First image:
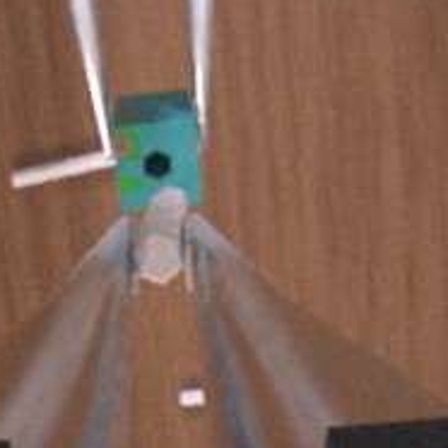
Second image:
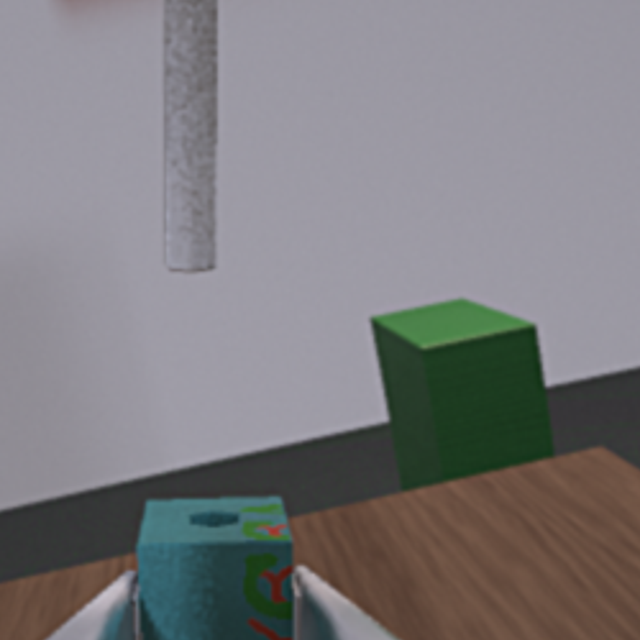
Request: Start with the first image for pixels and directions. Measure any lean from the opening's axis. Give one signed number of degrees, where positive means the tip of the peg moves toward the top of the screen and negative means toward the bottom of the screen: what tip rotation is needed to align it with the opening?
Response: 9.9

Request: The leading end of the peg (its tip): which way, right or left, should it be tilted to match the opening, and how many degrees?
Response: Left, 2.6°

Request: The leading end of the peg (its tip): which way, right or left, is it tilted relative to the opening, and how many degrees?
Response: Right, 2.6°

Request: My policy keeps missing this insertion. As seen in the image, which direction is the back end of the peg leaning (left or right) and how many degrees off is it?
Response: Left, 2.6 degrees

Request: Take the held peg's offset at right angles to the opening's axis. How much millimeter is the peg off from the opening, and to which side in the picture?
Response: 2.4 mm to the right

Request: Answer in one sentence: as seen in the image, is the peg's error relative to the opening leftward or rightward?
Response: Its error is rightward.
